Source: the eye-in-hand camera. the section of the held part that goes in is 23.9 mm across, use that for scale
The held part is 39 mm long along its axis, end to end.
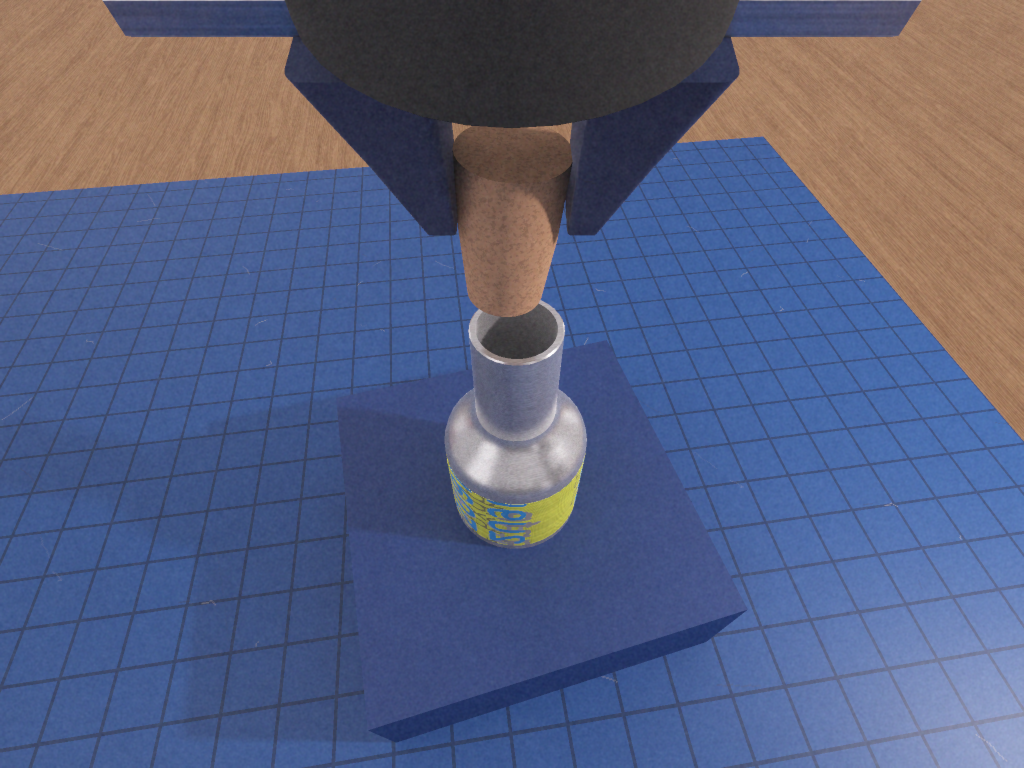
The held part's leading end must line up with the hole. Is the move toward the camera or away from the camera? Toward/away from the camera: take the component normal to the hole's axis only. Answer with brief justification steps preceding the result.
Leading end at (504, 290), hole at (516, 327)
Gap along the axis ≈ 15.4 mm
Pushed straight in, it lands at (505, 330)
Its miss has a component of 2.5 px toward the camera
Scale that way ≈ 2.5 px/mm
Offset = 2.5 / 2.5 = 1.0 mm
Answer: away
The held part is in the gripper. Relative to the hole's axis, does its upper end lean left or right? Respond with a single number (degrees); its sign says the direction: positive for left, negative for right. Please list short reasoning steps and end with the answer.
Leading end at (504, 290)
30 mm back along its center line: (511, 189)
If it were straight, that would be at (503, 189)
The difference has a component of 7.7 px right
At about 4.48 px/mm, that's 7.7 / 4.48 = 1.7 mm
Its upper end leans asin(1.7 / 30) = 3° that way, so its leading end points left
Answer: -3
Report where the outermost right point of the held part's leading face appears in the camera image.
(541, 291)
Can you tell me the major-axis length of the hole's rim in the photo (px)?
82 px
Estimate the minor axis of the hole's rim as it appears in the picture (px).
60 px
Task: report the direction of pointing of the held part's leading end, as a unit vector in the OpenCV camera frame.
[-0.06, 0.61, 0.79]
